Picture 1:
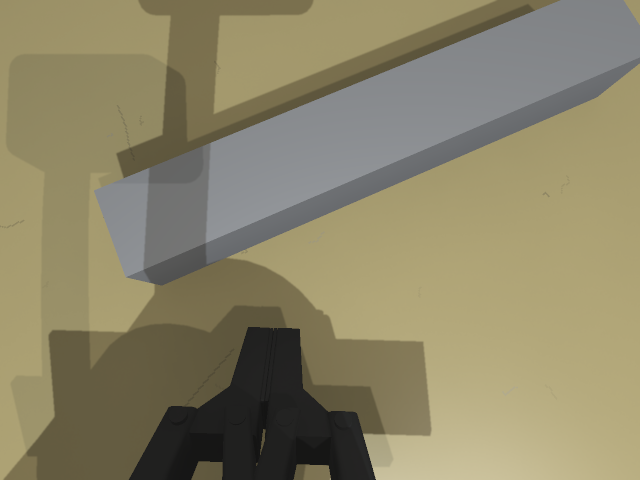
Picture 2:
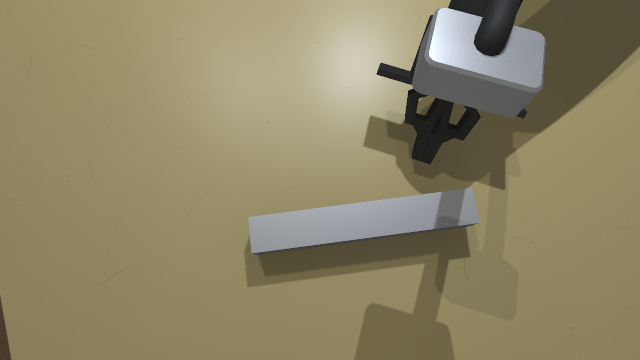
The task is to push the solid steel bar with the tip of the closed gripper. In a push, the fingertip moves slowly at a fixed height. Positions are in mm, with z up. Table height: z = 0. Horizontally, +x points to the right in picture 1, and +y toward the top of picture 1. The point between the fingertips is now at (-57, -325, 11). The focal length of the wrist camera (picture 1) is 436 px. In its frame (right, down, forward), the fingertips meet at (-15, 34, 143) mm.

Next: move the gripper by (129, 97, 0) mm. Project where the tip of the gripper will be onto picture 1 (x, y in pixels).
(626, 76)

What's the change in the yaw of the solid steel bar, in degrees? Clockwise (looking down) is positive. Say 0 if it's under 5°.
0

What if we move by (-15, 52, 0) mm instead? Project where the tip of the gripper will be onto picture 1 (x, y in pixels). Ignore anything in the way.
(236, 191)

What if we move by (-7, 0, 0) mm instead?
(252, 343)

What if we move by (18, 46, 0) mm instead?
(328, 206)
